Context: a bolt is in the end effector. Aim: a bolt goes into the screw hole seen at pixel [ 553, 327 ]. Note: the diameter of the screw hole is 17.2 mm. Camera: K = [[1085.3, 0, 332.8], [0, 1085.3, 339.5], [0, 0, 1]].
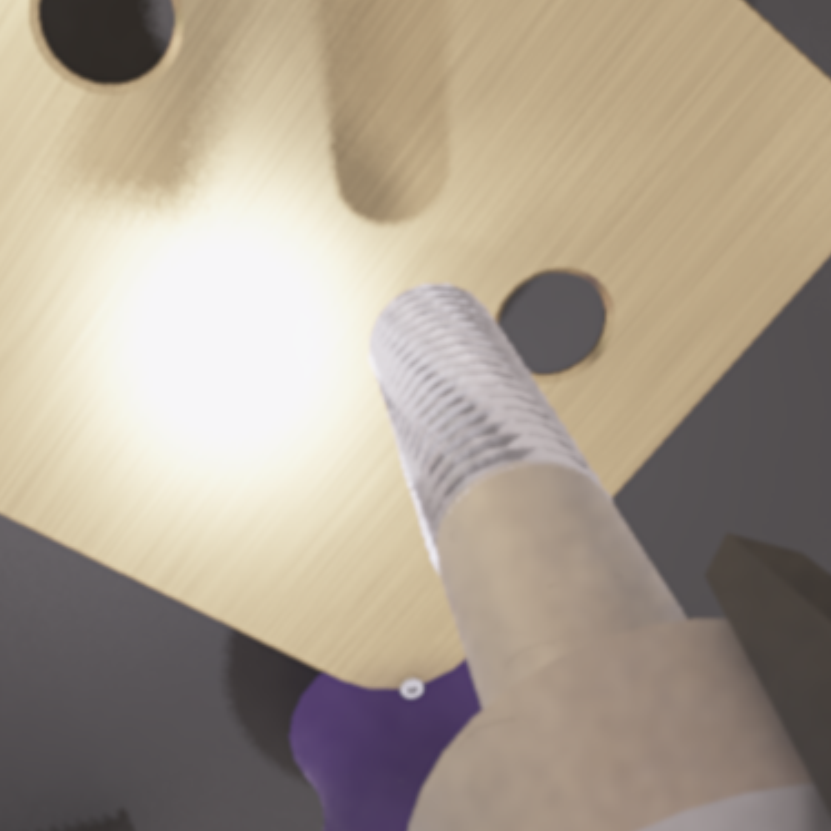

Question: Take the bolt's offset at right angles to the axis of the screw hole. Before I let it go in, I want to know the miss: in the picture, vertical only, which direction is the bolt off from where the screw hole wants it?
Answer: Up

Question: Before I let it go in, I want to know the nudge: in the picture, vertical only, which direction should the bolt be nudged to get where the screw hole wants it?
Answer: Down

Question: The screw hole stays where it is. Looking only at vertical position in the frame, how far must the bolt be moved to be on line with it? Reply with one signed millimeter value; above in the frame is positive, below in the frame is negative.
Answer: -11.6 mm

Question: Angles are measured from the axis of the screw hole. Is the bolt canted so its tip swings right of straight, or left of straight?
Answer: Right

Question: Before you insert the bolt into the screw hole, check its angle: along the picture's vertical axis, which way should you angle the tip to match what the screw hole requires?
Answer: Up

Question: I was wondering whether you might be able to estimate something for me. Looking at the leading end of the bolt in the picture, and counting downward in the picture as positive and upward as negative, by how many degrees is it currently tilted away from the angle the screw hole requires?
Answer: +2°

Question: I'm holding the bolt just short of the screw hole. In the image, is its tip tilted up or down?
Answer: Down

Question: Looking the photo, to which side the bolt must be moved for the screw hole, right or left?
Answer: Right

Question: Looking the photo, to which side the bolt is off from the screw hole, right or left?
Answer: Left
